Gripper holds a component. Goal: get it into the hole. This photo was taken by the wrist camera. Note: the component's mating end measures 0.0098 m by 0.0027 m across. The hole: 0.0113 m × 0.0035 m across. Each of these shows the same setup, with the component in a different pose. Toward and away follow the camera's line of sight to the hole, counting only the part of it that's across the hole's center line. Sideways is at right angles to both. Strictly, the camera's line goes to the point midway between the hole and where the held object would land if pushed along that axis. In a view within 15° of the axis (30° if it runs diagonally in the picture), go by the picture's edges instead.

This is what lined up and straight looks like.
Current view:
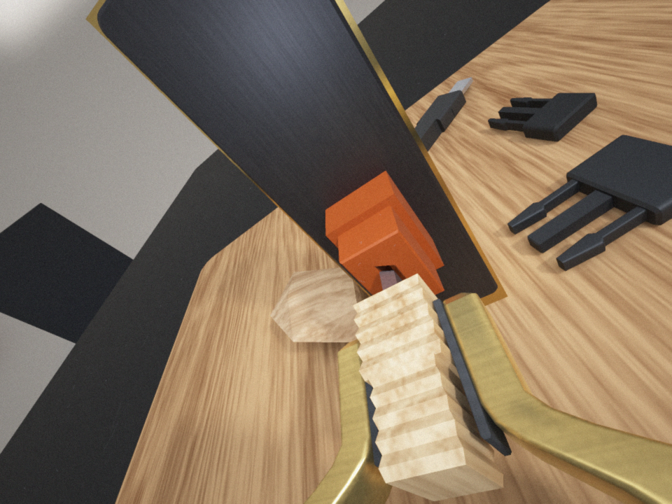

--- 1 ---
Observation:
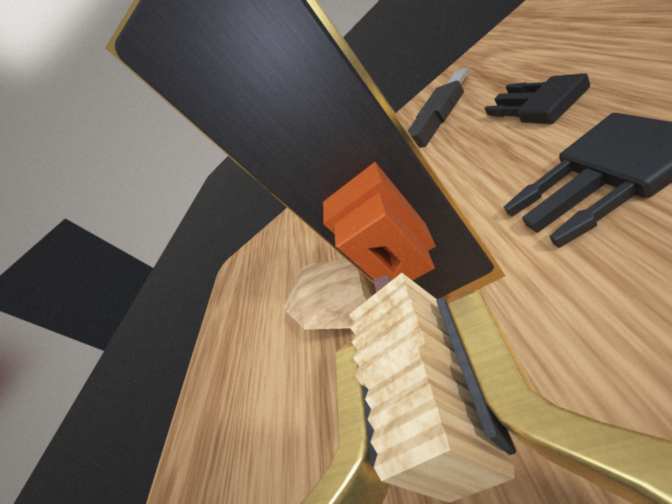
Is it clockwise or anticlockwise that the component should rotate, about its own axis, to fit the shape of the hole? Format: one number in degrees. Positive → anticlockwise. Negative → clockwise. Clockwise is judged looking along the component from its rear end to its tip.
-7
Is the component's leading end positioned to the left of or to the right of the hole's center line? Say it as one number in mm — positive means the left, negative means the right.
0
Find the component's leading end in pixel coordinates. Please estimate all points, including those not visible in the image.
x=392, y=285
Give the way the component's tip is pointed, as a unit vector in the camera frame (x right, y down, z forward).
[-0.05, -0.57, 0.82]

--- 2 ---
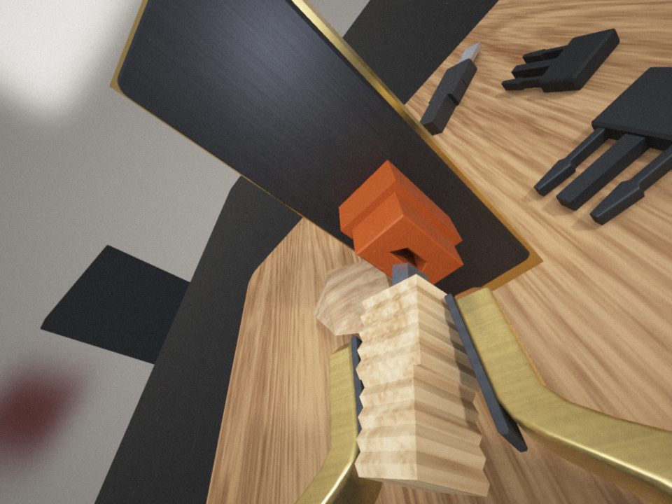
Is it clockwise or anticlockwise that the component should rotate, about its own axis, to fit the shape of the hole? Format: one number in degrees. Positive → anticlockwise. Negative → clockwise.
-3
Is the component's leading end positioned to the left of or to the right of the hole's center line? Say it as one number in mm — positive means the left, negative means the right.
0
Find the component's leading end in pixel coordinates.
x=413, y=271
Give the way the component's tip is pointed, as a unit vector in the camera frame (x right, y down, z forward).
[0.12, -0.76, 0.64]

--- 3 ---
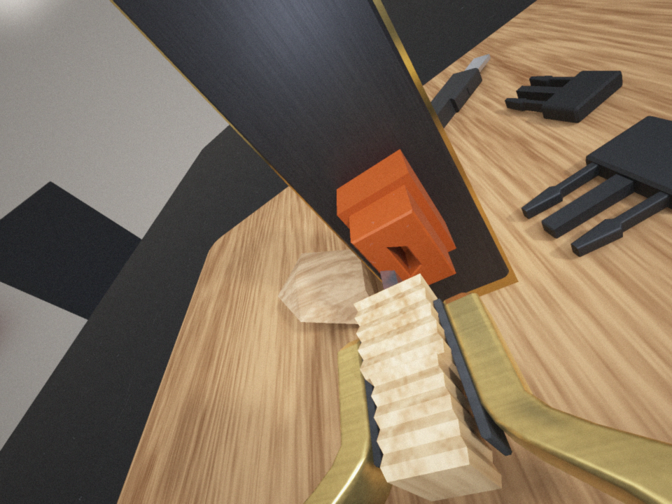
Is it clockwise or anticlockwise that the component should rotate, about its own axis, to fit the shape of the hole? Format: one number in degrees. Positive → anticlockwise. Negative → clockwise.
3
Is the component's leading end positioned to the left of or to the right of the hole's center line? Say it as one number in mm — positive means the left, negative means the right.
3
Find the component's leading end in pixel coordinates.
x=395, y=280
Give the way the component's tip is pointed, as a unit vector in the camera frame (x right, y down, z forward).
[-0.04, -0.65, 0.76]

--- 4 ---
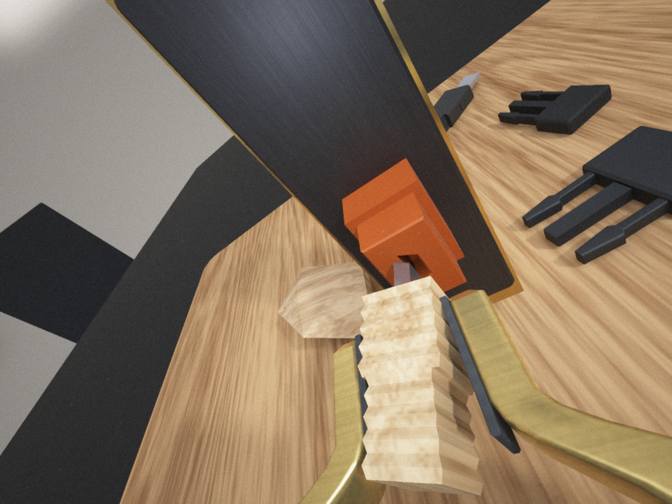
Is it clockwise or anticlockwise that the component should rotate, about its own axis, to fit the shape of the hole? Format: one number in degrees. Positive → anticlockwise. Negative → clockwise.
0
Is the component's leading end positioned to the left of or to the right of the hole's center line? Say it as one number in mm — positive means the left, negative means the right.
2
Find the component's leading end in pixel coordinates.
x=410, y=272
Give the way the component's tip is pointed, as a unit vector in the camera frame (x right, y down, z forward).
[0.09, -0.76, 0.64]

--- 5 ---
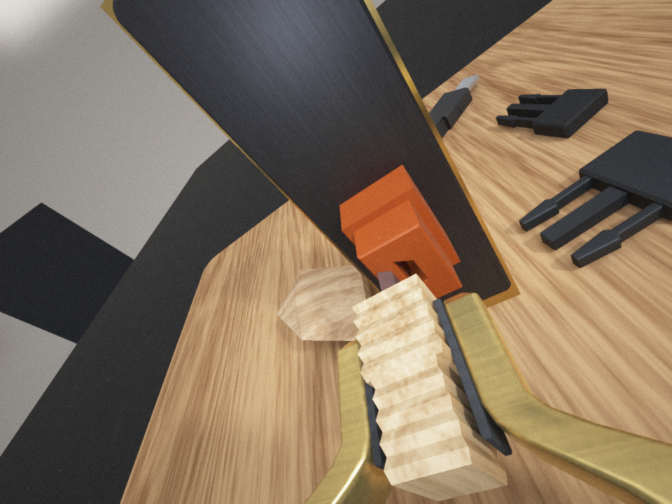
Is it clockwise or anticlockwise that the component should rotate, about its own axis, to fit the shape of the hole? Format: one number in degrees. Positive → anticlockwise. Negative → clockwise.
0
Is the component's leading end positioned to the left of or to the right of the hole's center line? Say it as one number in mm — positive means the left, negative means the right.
5
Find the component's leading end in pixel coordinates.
x=393, y=281
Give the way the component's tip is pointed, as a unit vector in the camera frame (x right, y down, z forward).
[-0.07, -0.64, 0.76]

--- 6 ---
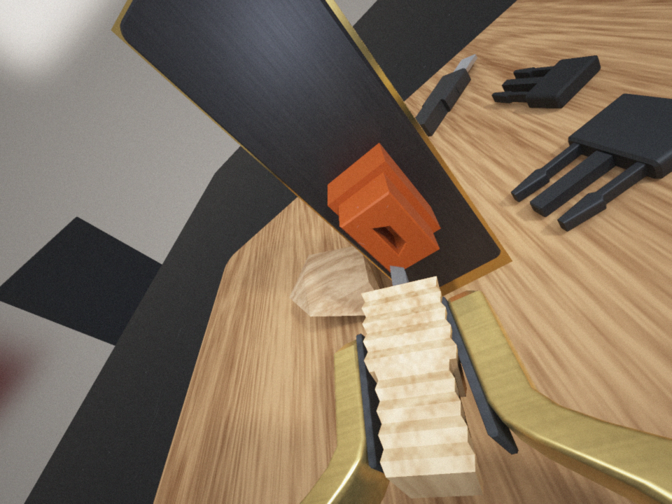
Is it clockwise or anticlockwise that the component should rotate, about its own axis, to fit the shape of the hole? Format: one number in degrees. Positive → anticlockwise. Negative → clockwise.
20
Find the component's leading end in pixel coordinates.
x=401, y=278
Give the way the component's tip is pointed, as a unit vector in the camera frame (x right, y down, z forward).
[0.02, -0.68, 0.73]

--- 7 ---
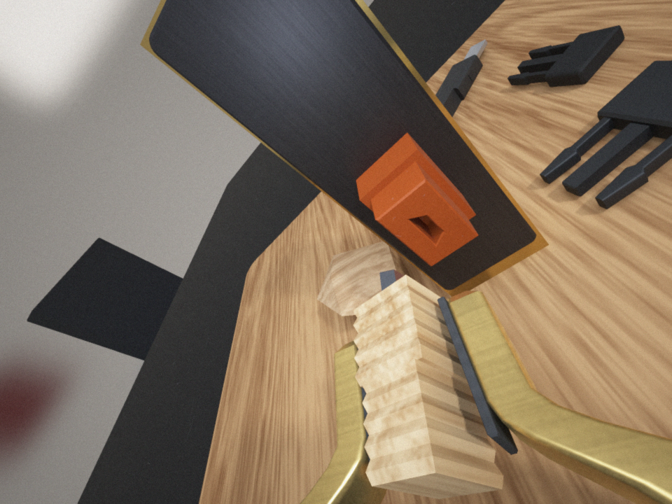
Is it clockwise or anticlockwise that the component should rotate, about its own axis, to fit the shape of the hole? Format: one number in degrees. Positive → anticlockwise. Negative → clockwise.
-4
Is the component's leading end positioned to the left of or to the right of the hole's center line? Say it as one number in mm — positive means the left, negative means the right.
10
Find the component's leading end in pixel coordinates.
x=399, y=278
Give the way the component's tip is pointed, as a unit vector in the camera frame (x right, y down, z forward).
[0.01, -0.69, 0.73]
